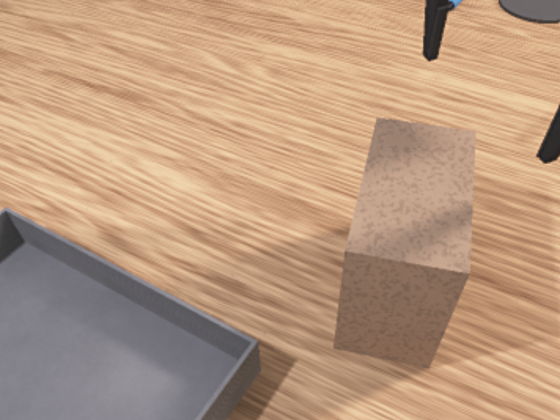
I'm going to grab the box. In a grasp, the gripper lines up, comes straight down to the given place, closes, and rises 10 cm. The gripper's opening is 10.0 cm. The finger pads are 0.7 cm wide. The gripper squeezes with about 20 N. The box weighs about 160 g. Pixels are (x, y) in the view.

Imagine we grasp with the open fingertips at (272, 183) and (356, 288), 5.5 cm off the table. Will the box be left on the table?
Yes
